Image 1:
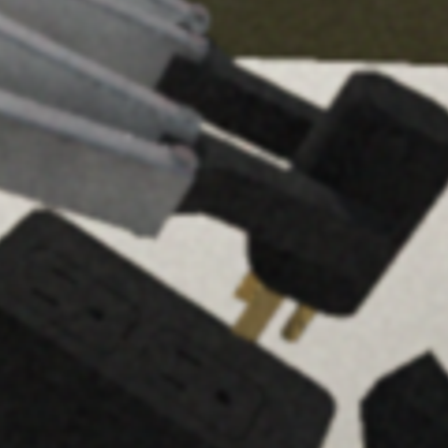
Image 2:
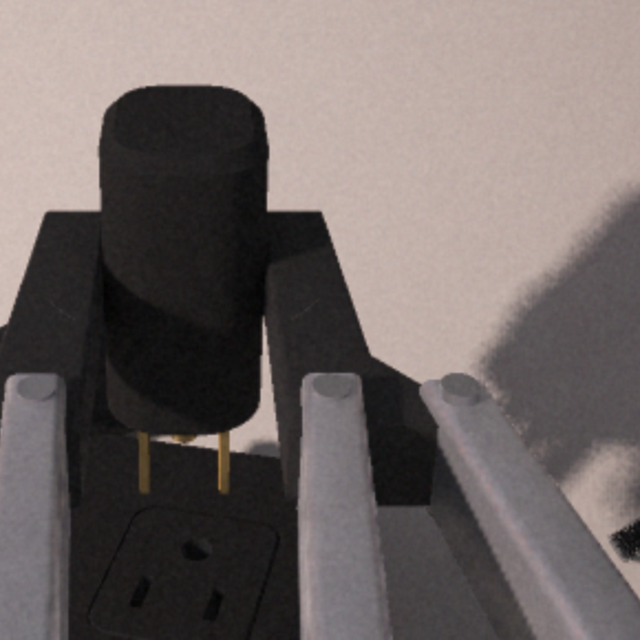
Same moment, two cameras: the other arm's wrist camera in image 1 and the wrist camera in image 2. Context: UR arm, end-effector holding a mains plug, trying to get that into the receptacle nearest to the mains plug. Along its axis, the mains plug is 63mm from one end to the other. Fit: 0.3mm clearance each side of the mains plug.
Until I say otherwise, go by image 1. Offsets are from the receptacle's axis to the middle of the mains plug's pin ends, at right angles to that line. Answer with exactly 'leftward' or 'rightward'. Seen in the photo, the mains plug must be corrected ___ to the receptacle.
leftward
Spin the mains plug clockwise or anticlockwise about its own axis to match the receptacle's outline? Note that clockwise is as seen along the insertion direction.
Clockwise
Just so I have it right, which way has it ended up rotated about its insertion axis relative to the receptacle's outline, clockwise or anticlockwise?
Anticlockwise
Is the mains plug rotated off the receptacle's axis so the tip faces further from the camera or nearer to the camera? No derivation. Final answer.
Further
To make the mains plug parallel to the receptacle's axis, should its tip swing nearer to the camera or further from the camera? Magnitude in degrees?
Nearer, 4 degrees
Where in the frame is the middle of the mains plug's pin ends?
(264, 327)
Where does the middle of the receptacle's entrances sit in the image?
(201, 382)
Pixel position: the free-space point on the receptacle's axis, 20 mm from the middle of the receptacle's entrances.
(244, 317)
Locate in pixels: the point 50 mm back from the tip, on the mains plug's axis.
(382, 154)
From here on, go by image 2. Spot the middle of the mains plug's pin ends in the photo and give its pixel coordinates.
(184, 459)
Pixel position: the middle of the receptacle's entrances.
(186, 574)
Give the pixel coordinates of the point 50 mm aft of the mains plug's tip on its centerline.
(183, 194)
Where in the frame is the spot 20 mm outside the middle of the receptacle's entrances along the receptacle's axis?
(178, 480)
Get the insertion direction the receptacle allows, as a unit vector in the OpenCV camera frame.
[0.06, 0.92, 0.38]
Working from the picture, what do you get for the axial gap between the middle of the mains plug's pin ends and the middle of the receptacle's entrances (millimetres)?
20 mm
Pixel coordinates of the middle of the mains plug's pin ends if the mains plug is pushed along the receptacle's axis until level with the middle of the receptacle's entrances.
(192, 553)
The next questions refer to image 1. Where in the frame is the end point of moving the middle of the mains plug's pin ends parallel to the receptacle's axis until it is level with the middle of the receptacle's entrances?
(219, 393)
